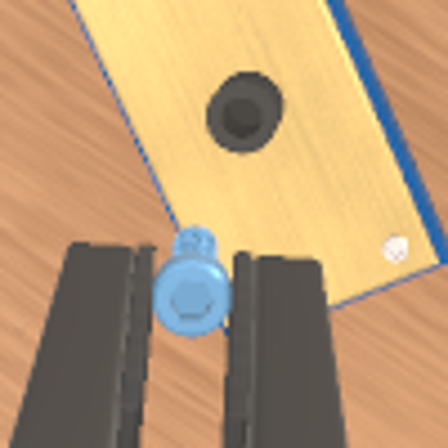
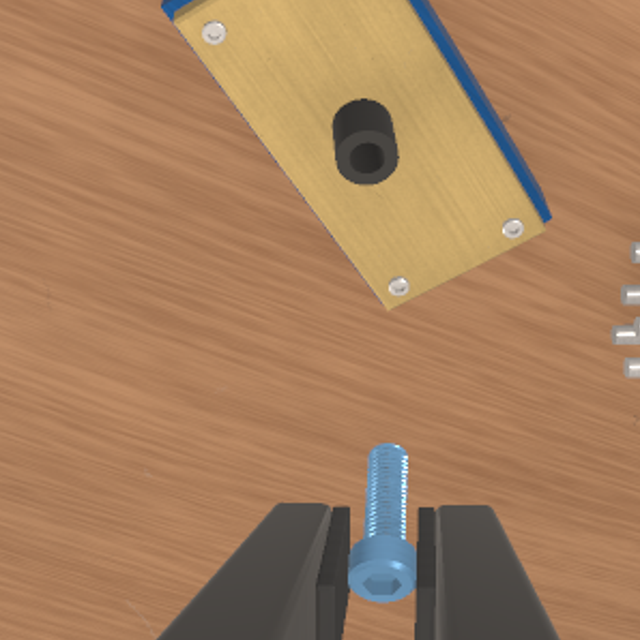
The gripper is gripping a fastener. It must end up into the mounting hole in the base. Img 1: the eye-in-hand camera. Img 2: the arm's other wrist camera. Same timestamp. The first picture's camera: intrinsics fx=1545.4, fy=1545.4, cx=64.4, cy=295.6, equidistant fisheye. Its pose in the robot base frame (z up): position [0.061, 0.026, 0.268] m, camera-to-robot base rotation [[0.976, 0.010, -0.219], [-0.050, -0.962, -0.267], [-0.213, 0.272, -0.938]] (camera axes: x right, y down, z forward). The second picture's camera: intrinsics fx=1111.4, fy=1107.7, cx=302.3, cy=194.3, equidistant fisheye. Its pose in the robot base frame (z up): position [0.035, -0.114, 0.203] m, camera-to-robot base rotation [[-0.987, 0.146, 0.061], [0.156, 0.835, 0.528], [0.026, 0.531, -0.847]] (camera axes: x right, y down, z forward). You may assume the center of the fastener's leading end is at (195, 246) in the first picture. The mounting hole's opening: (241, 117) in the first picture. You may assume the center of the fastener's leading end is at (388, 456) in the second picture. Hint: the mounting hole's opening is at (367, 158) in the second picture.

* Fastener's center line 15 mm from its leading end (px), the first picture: (192, 285)
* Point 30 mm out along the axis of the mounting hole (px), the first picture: (219, 153)
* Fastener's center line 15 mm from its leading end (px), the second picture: (383, 548)
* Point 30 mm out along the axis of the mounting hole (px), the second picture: (381, 253)
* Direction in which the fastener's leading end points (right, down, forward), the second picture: [0.09, -0.53, 0.84]
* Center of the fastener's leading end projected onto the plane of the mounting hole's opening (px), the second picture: (350, 151)
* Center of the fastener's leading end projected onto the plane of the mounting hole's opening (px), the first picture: (259, 129)

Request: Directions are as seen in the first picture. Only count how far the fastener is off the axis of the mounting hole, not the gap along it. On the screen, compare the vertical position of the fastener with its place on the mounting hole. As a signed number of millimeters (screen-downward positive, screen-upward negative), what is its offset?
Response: +2 mm

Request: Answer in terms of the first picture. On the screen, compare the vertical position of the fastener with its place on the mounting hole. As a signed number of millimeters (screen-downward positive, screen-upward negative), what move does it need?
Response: -2 mm

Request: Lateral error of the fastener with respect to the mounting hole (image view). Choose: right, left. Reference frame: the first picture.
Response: Right

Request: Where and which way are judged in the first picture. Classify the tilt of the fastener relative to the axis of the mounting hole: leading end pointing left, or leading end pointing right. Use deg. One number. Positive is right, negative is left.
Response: -7

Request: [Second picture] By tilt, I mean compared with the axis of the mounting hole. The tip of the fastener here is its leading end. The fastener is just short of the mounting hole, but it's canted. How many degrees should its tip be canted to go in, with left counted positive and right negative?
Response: +7°

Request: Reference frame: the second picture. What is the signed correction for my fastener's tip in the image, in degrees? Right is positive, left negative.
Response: -7°
